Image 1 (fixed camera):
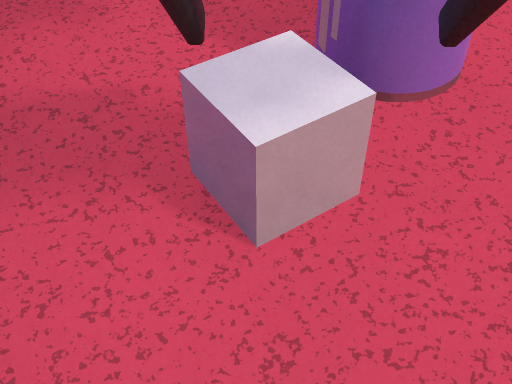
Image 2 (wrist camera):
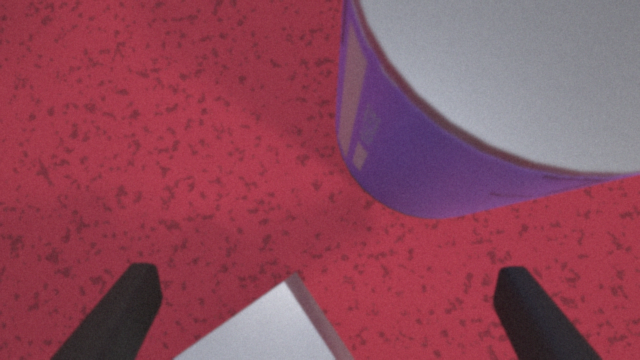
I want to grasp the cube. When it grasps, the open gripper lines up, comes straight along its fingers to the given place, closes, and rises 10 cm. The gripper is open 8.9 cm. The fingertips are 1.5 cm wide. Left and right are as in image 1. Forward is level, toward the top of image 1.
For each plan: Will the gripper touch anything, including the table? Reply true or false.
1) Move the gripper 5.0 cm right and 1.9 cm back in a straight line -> true
